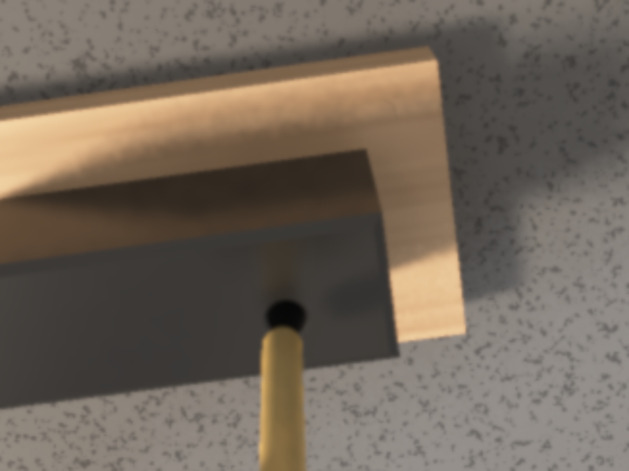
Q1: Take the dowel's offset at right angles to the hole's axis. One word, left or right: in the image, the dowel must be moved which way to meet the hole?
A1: right
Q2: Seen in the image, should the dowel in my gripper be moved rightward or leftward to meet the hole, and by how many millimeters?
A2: Rightward, 0.7 mm
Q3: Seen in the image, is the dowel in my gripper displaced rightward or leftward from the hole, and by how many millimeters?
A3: Leftward, 0.7 mm
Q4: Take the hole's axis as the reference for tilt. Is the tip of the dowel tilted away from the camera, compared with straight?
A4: No
